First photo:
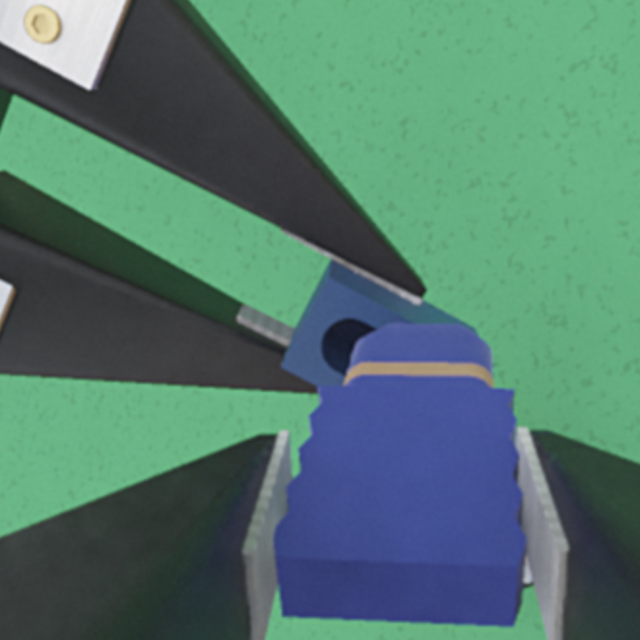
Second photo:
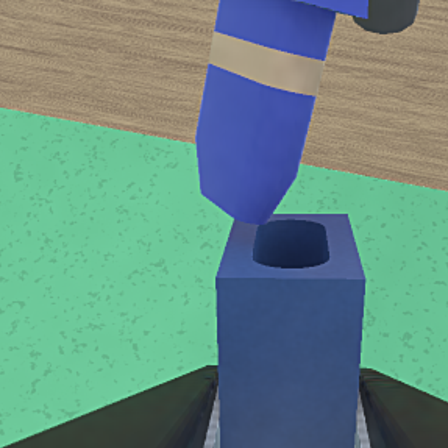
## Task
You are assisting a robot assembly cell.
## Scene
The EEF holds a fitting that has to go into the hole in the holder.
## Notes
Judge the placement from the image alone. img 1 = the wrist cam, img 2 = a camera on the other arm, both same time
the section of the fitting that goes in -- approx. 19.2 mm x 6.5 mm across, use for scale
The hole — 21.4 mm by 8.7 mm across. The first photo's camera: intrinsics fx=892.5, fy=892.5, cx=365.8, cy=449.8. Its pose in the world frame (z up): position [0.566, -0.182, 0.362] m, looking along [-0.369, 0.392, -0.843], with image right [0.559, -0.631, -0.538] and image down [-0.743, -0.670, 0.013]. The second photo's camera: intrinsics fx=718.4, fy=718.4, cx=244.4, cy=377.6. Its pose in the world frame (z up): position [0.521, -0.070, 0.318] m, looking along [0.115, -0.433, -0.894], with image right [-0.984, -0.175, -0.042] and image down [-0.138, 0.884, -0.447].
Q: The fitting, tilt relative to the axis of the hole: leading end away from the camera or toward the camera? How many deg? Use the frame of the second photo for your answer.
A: 0°
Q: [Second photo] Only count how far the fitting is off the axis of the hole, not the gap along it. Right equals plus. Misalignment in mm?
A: -7.0 mm
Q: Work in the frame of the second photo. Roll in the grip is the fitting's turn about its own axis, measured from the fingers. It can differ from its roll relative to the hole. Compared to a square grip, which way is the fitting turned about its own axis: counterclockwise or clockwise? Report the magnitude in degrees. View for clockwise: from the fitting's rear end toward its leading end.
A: 0°
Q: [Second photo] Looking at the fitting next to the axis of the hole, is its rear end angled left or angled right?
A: Right
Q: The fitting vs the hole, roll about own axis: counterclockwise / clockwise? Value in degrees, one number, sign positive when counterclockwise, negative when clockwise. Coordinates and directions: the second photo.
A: 30
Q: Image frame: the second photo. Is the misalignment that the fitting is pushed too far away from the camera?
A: Yes
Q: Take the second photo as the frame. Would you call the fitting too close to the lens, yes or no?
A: No
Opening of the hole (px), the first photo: (387, 366)
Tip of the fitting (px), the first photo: (424, 337)
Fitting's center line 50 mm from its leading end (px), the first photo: (399, 555)
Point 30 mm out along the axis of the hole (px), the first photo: (392, 433)
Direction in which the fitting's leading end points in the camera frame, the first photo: [0.10, -0.53, 0.84]
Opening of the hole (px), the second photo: (290, 241)
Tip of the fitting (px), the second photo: (232, 206)
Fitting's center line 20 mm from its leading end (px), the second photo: (270, 25)
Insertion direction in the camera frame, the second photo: [0.01, 0.90, 0.44]
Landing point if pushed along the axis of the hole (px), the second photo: (232, 236)
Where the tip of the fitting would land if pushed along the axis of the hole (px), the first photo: (422, 331)
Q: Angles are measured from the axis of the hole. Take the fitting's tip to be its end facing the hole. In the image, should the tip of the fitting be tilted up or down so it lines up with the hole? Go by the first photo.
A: down
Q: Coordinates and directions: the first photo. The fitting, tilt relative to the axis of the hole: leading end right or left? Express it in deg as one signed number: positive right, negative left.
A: 6
